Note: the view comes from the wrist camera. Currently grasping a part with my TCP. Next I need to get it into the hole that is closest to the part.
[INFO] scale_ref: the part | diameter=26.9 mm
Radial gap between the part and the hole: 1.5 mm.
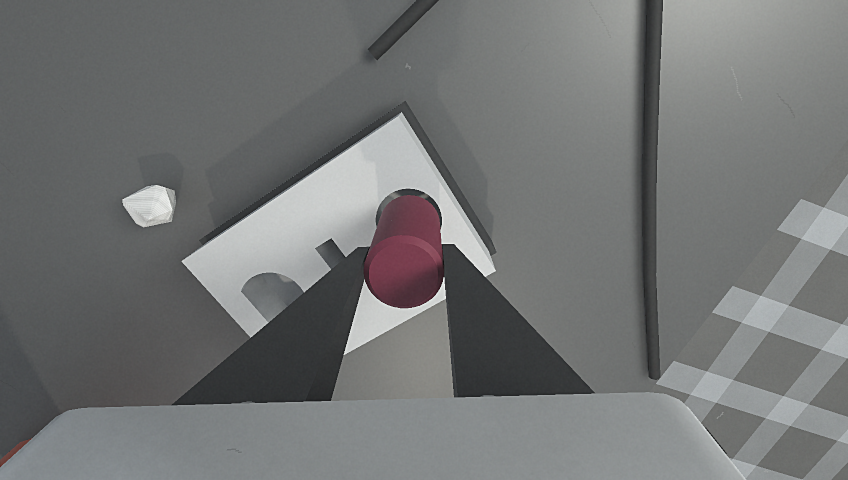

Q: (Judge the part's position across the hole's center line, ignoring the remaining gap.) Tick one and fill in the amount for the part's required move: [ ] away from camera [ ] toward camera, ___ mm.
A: Toward camera, 0.8 mm
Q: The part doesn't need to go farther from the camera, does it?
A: No, it doesn't.
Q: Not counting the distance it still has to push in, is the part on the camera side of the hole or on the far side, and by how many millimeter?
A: On the far side, 0.8 mm.
